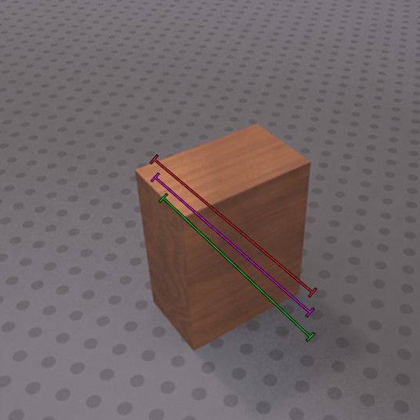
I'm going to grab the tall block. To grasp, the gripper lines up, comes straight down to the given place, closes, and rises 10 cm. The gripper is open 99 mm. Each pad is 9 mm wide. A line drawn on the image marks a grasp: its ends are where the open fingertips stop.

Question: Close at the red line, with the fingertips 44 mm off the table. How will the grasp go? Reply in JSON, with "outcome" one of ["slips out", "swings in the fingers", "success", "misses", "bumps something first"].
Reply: {"outcome": "success"}
